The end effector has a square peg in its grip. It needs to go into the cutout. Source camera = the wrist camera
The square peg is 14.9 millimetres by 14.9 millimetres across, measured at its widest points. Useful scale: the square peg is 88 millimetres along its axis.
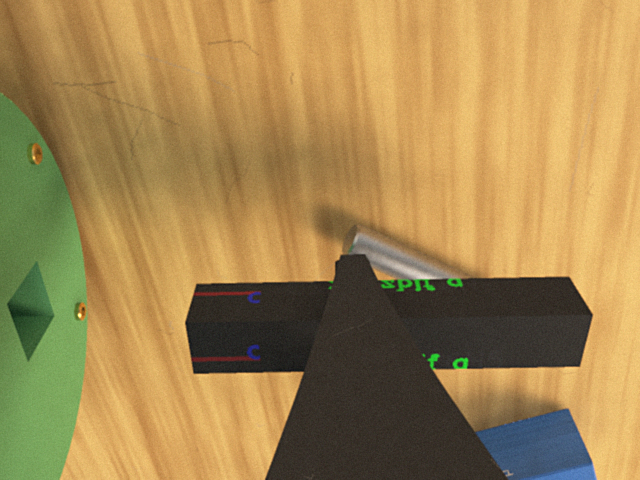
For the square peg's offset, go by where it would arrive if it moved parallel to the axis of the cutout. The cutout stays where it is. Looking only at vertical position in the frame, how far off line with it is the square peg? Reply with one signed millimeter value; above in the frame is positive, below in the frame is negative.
-5 mm
